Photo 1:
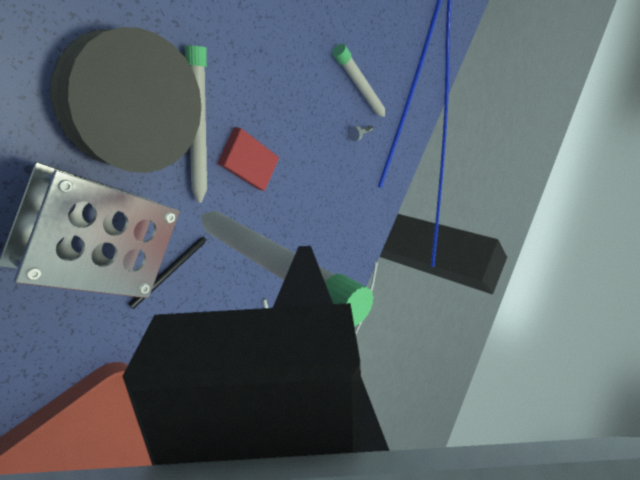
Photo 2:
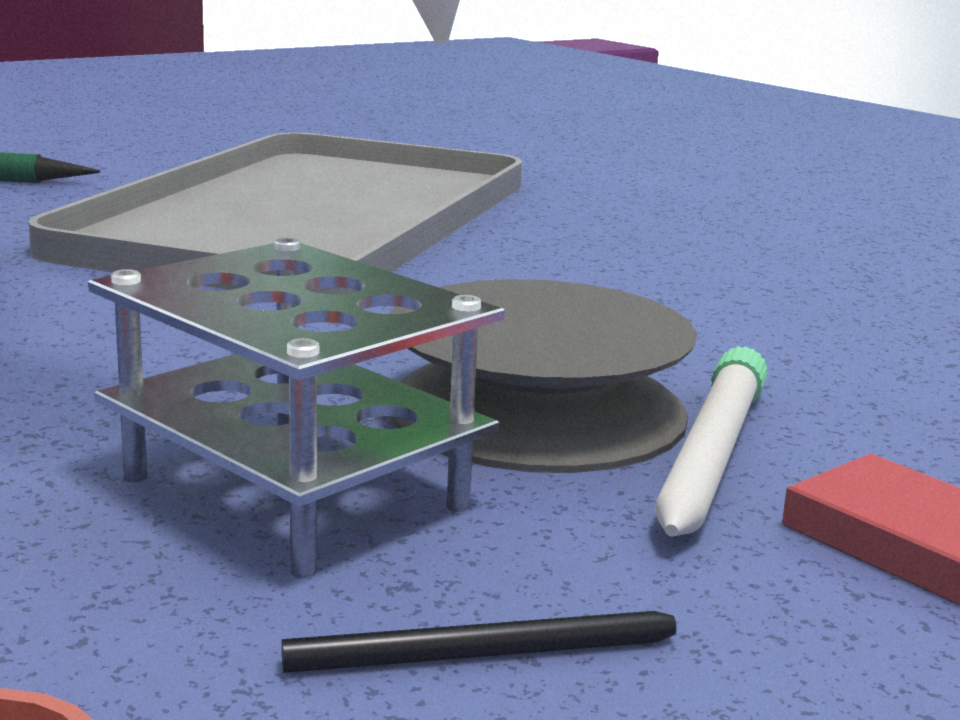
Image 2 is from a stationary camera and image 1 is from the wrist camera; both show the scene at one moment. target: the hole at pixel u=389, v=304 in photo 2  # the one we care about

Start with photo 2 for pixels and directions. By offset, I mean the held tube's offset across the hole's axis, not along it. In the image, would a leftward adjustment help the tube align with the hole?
Yes

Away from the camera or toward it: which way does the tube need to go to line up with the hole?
toward

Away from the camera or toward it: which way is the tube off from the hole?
away

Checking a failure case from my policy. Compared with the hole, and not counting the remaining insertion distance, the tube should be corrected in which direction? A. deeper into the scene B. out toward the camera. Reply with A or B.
B

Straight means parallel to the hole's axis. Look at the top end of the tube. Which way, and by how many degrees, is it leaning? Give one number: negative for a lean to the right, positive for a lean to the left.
+8°
